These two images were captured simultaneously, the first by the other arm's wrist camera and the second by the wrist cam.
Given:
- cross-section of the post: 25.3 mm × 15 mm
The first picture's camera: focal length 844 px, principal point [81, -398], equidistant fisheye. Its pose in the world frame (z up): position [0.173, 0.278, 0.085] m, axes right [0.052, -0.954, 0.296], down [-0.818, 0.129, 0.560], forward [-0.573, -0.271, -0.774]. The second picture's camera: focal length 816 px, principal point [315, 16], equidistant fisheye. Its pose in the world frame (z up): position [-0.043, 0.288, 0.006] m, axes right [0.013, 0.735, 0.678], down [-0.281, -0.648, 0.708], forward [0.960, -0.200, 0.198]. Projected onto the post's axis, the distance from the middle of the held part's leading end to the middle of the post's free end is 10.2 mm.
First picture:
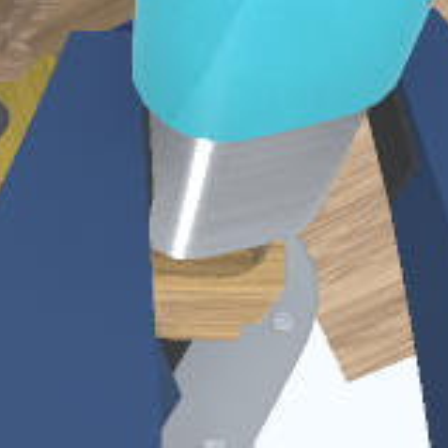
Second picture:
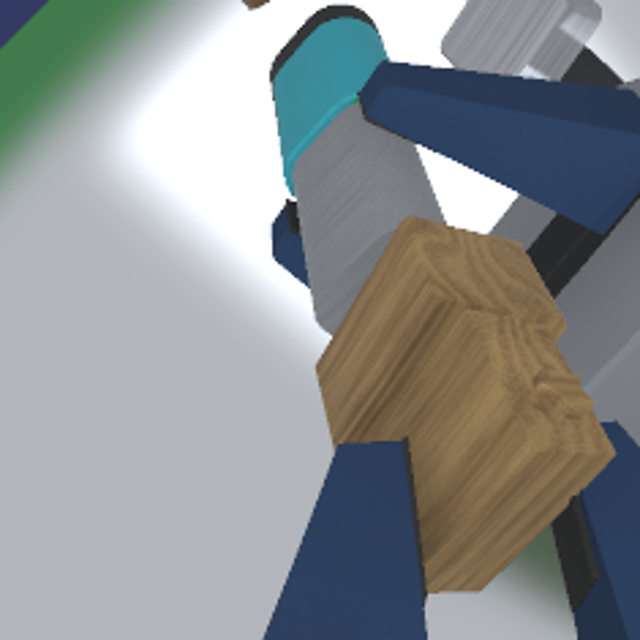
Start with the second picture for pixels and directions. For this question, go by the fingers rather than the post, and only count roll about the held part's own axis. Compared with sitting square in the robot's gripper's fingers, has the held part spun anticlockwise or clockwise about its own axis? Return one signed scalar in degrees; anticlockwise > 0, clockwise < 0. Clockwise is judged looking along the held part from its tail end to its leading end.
-24
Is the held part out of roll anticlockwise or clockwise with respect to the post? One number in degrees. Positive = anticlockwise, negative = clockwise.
16
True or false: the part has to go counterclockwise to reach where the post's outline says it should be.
False.
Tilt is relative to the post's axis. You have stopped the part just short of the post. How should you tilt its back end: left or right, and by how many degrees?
Left, 3°
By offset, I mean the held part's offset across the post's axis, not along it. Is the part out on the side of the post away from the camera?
No
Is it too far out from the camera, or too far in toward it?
Too far in toward the camera, 3.9 mm.
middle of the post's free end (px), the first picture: [228, 202]
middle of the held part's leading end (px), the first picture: [182, 230]
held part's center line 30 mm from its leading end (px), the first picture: [159, 297]
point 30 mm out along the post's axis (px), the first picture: [204, 273]
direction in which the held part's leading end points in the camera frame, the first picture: [0.04, -0.92, -0.39]
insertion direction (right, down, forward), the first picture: [0.00, -0.91, -0.42]
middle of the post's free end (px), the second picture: [385, 285]
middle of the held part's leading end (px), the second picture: [416, 309]
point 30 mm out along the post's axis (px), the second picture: [427, 444]
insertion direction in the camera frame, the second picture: [-0.11, -0.41, 0.91]
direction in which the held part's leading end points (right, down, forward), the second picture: [-0.16, -0.39, 0.91]
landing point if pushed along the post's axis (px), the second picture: [401, 261]
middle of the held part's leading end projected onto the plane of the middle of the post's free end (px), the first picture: [189, 202]
